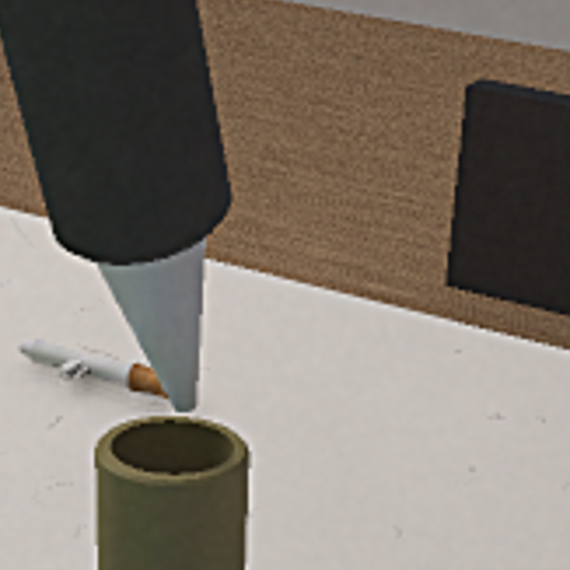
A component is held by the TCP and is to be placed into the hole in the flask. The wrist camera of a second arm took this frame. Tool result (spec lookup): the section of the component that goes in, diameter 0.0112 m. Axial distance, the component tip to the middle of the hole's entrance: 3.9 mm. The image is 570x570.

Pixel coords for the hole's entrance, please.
(172, 446)
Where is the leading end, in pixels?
(185, 406)
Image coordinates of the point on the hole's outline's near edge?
(171, 474)
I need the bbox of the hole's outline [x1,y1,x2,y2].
[110, 420, 234, 474]
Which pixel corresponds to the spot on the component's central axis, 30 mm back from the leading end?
(118, 106)
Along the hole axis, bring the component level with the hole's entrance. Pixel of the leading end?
(185, 443)
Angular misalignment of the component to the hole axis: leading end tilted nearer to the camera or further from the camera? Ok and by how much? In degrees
Further, 10 degrees
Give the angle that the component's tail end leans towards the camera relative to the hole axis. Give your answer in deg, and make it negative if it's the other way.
10
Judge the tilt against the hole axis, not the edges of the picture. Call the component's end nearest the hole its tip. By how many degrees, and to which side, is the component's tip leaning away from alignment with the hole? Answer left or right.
11 degrees, right
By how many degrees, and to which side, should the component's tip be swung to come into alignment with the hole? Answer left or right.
11 degrees, left
